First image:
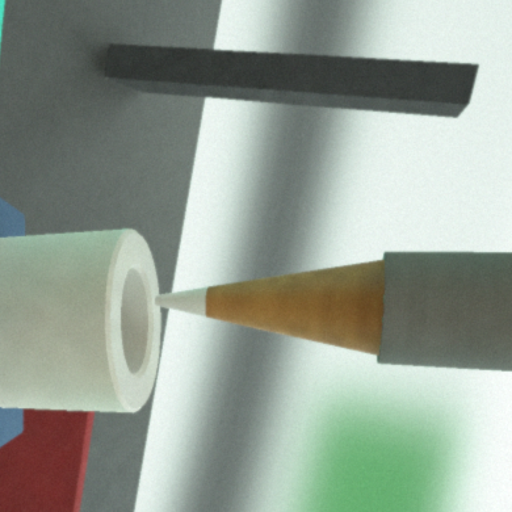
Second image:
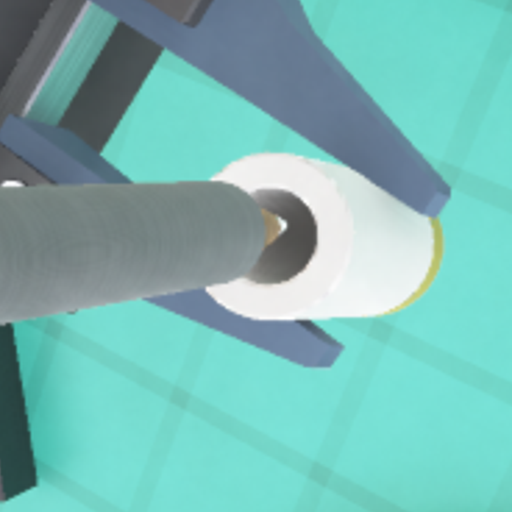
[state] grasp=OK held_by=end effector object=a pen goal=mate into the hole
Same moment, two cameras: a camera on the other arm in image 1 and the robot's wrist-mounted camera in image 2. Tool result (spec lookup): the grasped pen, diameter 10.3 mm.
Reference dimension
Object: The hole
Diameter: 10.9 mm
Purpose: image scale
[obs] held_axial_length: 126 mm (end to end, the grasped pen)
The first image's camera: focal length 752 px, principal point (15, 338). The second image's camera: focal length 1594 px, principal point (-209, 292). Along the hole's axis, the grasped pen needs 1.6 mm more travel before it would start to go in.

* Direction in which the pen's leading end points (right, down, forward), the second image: [0.57, -0.07, 0.82]

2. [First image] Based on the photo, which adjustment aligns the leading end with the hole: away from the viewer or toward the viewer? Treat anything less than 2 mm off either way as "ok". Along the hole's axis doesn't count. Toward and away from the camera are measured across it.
ok

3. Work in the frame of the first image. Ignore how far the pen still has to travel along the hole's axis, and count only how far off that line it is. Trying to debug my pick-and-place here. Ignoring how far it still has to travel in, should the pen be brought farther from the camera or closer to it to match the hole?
Closer
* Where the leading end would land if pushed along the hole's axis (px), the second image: (286, 226)
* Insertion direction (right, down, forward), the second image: [0.58, 0.00, 0.82]
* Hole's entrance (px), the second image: (267, 236)
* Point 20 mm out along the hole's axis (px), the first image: (352, 317)
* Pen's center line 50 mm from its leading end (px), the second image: (90, 245)

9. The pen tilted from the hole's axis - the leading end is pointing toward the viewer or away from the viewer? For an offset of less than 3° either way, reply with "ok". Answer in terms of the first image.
ok

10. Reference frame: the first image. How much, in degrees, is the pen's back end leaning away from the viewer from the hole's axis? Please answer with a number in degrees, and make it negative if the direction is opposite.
2

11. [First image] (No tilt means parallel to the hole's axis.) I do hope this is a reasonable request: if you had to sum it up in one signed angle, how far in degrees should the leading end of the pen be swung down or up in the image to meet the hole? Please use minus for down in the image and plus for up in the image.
-3°

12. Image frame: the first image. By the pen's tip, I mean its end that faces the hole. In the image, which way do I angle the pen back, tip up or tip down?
Tip down

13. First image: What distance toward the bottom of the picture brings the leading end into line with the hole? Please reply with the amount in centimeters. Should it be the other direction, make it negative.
0.21
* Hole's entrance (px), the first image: (138, 320)
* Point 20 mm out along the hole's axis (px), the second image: (201, 229)
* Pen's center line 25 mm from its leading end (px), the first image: (432, 309)
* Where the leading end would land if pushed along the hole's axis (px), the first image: (141, 300)
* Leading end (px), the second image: (282, 225)
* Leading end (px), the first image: (156, 300)
